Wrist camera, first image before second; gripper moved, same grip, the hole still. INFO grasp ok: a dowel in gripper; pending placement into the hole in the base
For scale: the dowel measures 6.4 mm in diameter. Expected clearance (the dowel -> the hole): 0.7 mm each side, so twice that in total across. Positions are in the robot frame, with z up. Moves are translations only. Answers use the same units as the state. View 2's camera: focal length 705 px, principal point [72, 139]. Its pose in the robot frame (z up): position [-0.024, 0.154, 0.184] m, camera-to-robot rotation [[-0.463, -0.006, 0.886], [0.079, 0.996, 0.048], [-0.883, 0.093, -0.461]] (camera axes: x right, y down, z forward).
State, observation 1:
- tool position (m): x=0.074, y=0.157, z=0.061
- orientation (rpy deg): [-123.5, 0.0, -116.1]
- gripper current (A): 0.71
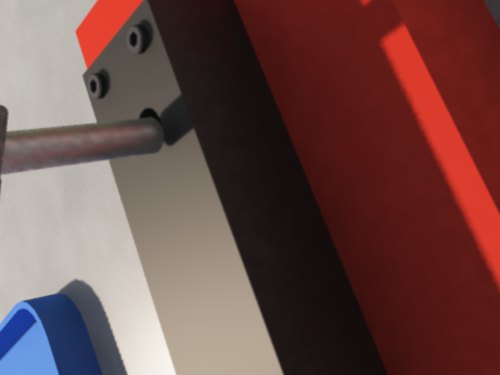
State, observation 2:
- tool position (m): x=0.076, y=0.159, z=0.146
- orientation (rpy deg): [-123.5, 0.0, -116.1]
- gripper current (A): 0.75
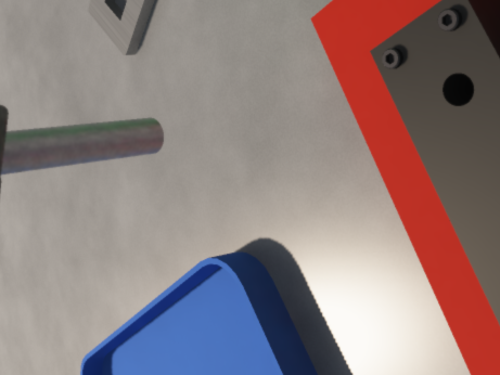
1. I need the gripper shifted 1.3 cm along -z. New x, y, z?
x=0.076, y=0.159, z=0.133

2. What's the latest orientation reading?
[-123.5, 0.0, -116.1]
